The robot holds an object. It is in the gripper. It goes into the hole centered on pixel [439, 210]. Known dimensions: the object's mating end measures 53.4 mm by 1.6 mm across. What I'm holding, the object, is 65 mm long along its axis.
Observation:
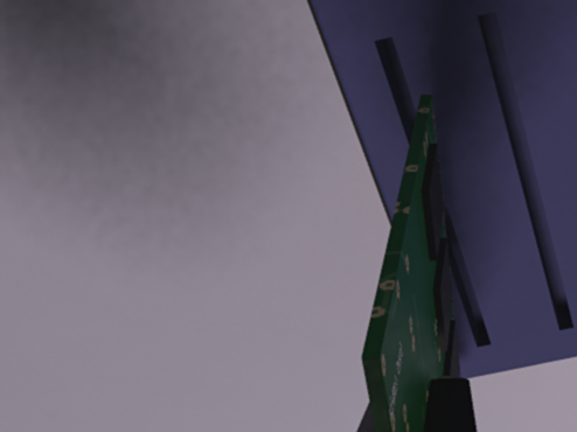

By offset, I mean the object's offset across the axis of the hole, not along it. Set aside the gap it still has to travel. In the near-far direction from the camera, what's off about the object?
It's too far from the camera.
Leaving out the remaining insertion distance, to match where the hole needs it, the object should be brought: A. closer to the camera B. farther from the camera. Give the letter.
A
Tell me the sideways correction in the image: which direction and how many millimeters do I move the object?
Left, 1.9 mm
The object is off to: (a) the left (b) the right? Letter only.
b
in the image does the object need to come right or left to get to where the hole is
left
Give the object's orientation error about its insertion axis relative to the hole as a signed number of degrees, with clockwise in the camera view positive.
11.6°
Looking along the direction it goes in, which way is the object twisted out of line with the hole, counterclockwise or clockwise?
It's twisted 11.6° clockwise out of line.
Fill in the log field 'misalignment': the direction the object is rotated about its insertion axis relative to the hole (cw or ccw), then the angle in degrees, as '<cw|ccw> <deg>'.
cw 11.6
